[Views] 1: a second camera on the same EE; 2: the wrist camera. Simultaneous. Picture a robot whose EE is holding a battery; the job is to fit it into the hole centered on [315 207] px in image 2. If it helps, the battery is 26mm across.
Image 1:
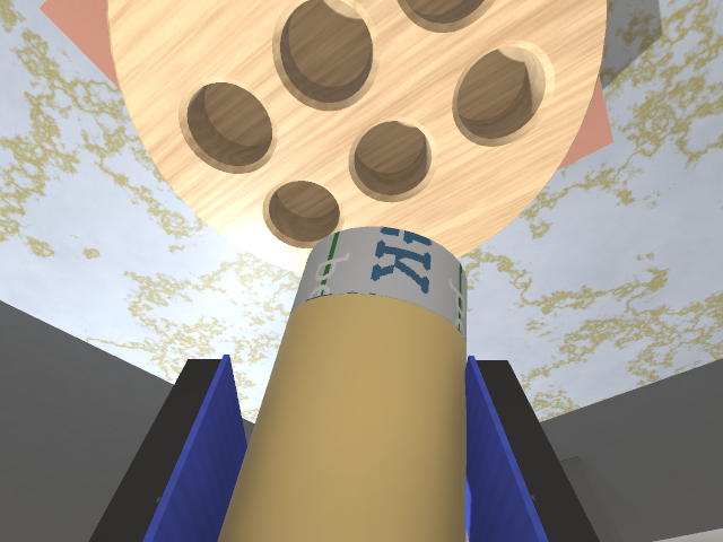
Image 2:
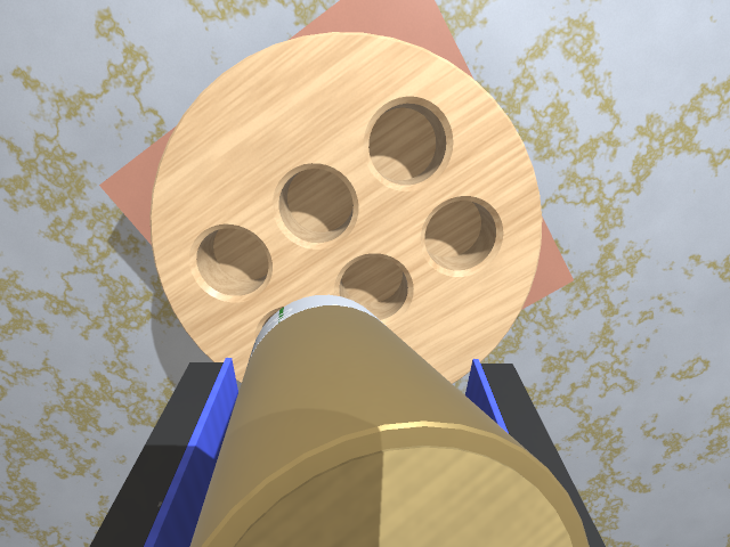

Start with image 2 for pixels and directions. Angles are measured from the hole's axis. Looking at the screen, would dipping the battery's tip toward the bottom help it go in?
No
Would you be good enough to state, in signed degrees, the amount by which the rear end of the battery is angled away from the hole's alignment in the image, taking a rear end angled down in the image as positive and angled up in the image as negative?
-14°
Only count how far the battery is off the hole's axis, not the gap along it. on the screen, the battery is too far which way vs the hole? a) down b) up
a
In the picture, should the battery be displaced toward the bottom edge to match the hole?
No
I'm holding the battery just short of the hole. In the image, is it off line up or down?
down
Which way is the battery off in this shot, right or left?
It's off to the right.
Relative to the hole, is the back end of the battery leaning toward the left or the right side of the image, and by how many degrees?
Toward the right side, 10 degrees
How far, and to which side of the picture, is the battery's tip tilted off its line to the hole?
10° to the left
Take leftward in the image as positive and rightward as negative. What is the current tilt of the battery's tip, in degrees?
10°
